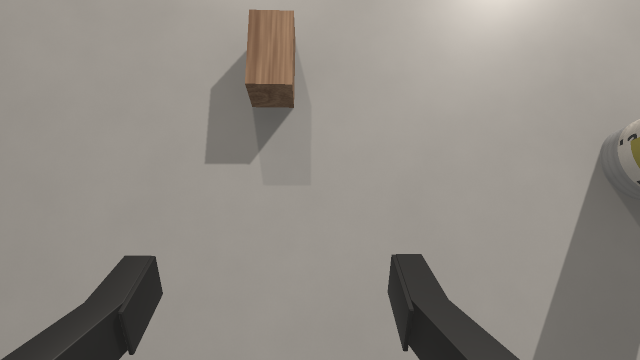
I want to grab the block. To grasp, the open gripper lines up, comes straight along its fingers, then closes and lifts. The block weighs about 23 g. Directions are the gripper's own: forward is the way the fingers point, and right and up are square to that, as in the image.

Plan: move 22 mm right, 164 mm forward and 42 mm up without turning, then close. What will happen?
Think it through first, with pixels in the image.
Open fingertips: (272, 55) and (382, 56)
Their height above the table: 8 mm
Way in: a finger hits the block at (251, 77).
Answer: A finger hits the block on the way in.
